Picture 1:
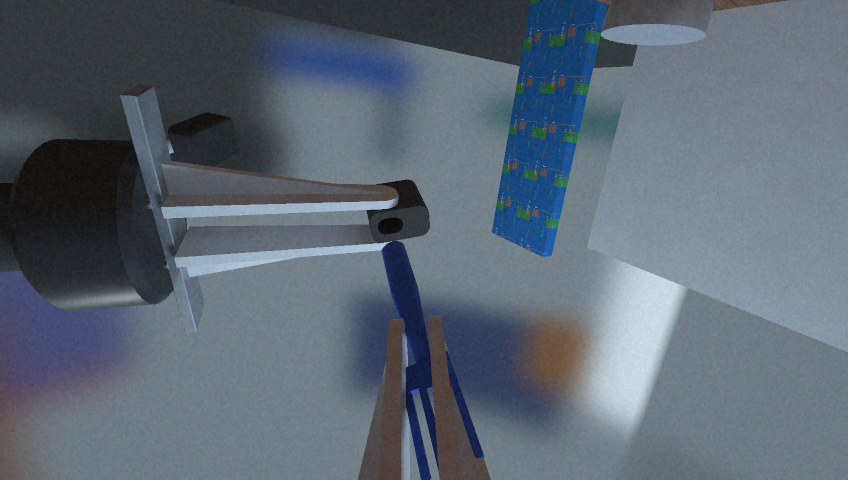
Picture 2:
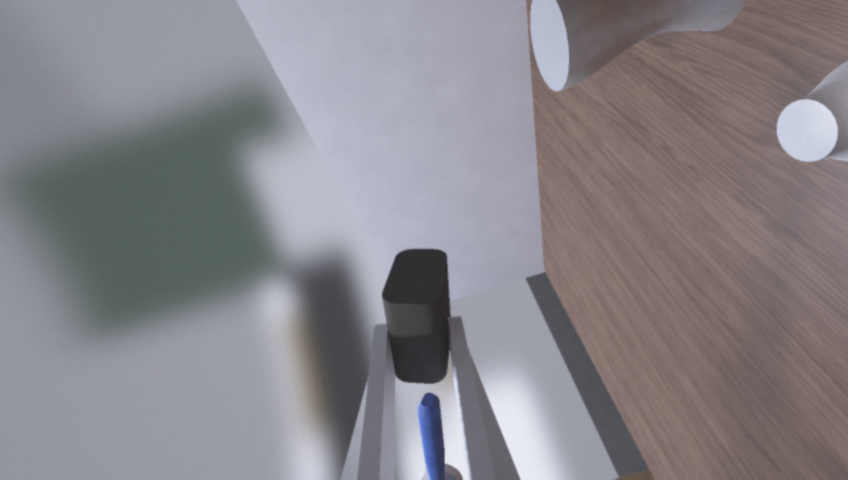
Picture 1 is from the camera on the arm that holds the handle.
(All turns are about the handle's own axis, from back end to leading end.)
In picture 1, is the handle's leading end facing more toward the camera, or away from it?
away
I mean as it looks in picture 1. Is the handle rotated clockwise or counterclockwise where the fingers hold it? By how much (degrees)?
counterclockwise, 14°
